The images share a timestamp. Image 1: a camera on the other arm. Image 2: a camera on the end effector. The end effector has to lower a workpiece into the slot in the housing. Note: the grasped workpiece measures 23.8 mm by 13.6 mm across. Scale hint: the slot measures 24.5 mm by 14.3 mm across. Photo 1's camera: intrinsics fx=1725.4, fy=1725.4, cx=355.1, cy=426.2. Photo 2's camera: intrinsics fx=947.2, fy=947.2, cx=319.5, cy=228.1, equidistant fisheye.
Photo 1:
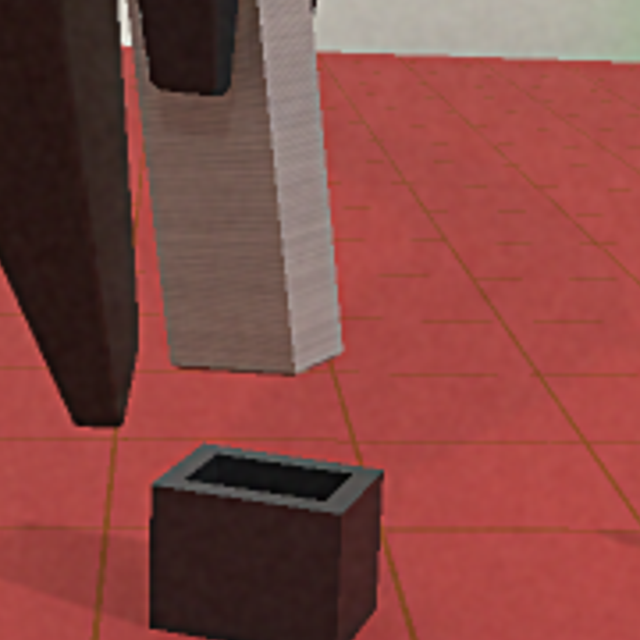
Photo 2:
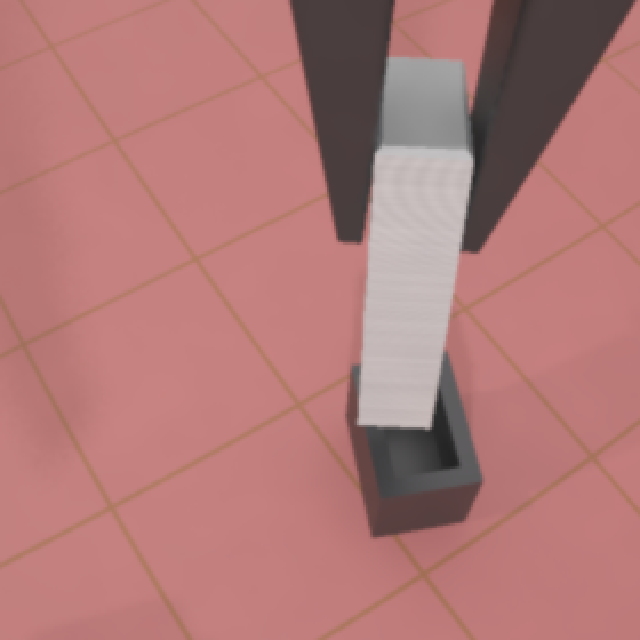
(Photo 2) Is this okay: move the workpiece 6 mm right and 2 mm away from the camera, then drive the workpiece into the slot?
Not yet. Swing the workpiece's back end 3 degrees right and 7 degrees toward the camera, pivoting on its tip. Roll it 14 degrees counterclockwise, as seen from its back end. Then make that move, and slide it straight in.
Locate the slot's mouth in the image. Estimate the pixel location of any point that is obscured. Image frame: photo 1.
(269, 476)
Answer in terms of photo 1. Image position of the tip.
(256, 363)
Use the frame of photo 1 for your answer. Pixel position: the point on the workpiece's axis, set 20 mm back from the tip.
(243, 238)
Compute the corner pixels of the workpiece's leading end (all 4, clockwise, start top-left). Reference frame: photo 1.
(179, 369), (222, 351), (335, 358), (294, 376)
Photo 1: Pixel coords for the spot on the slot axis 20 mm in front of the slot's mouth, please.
(272, 360)
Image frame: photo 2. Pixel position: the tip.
(394, 379)
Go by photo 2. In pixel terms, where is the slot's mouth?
(415, 422)
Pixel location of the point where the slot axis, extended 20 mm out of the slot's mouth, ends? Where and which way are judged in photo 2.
(427, 377)
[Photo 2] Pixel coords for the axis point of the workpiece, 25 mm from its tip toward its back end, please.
(404, 294)
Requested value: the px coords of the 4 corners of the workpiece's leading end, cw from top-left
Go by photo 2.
(367, 334), (424, 337), (424, 426), (362, 423)
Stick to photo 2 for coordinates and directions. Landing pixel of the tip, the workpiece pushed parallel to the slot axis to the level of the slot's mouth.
(385, 425)
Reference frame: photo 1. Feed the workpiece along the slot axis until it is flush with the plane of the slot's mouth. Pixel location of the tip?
(253, 489)
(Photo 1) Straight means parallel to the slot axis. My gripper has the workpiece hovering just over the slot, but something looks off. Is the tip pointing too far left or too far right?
Too far right.
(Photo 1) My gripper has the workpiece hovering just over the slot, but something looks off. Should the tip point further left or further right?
Further left.
